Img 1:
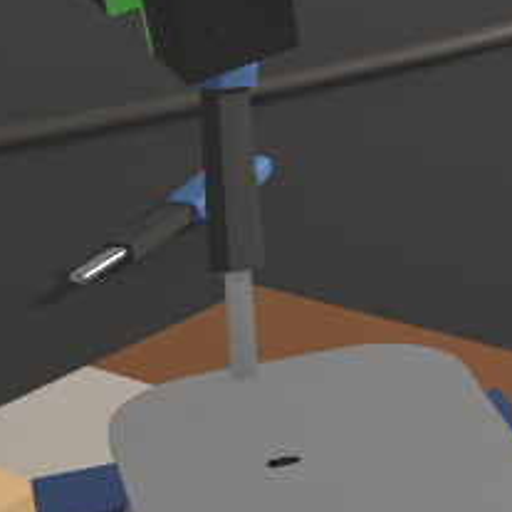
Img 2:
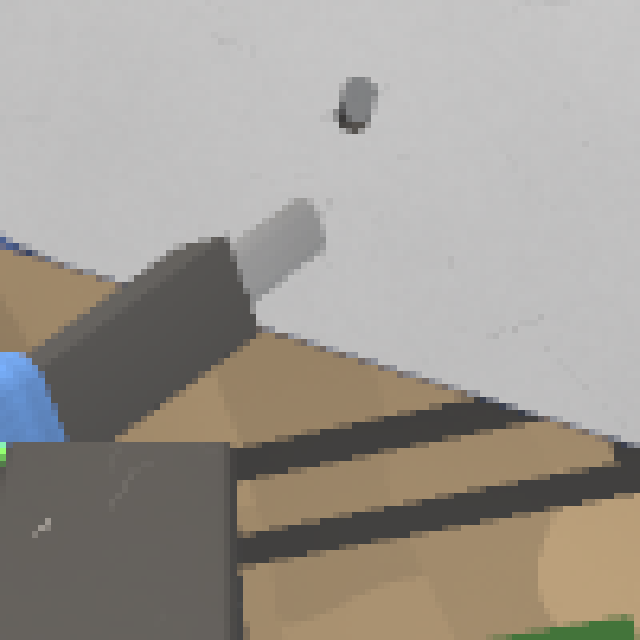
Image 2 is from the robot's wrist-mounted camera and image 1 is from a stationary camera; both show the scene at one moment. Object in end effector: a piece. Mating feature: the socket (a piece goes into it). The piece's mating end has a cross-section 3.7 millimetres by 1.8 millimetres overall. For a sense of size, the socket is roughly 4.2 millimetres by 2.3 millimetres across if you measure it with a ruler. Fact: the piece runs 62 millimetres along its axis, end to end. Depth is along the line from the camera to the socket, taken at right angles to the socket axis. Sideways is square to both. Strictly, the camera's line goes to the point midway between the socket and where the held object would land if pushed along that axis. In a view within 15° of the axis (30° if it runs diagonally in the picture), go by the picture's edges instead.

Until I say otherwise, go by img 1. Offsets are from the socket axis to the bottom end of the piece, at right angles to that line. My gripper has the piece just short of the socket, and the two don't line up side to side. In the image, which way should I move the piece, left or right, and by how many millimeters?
Right, 3.2 mm
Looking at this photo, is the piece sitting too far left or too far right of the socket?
It's sitting too far left.
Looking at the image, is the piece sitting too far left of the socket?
Yes
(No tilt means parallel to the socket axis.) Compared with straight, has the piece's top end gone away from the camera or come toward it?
Away
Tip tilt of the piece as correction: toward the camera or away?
As correction, the tip should be tilted 14° away from the camera.
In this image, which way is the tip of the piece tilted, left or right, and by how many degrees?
Left, 4 degrees
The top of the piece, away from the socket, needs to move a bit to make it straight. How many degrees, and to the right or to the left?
4° to the left
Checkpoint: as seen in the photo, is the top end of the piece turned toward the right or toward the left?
right
